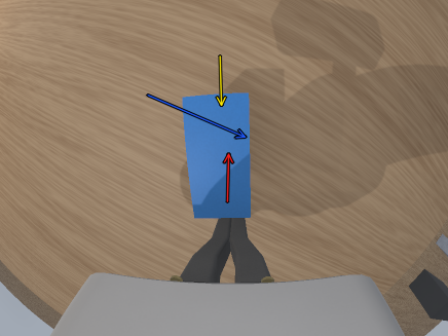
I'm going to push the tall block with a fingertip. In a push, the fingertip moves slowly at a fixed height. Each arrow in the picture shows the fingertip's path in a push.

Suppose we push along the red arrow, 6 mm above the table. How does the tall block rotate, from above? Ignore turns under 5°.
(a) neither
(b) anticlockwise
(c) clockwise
a
